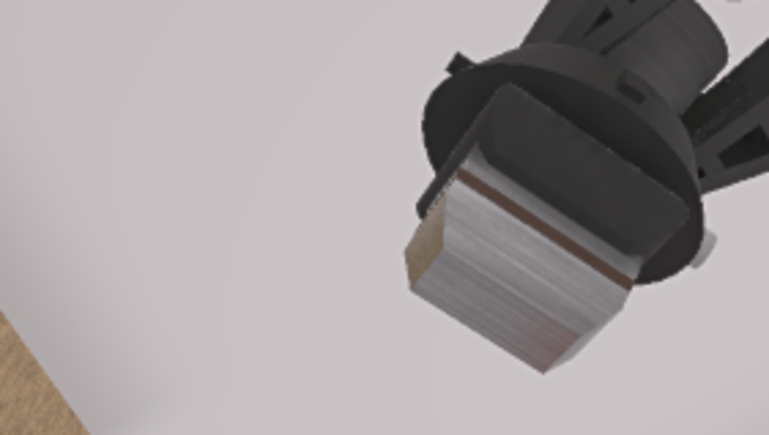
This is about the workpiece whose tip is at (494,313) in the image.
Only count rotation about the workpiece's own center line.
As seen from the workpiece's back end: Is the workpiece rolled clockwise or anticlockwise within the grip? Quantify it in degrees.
Clockwise, 30°
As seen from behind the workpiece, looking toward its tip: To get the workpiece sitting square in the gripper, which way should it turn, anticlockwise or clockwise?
Anticlockwise
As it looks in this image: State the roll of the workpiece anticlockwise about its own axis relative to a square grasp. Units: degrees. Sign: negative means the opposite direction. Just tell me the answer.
30
